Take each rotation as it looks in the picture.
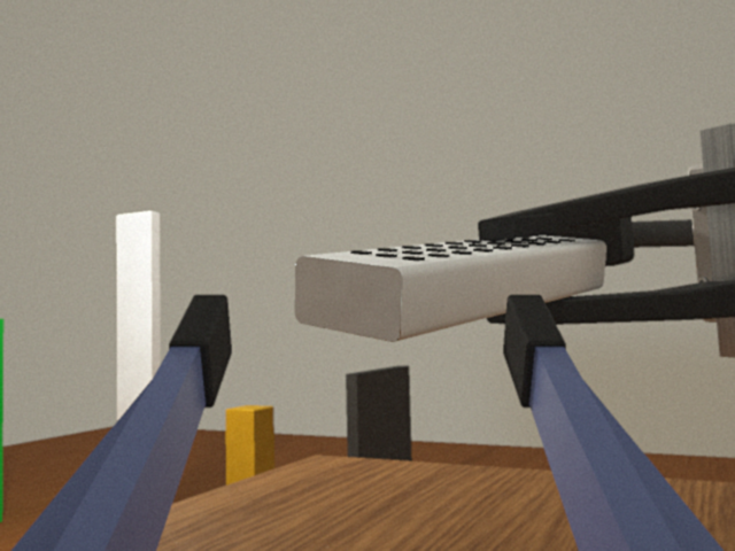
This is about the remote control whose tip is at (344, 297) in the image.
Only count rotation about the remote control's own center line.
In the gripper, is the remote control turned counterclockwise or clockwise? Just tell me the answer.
clockwise
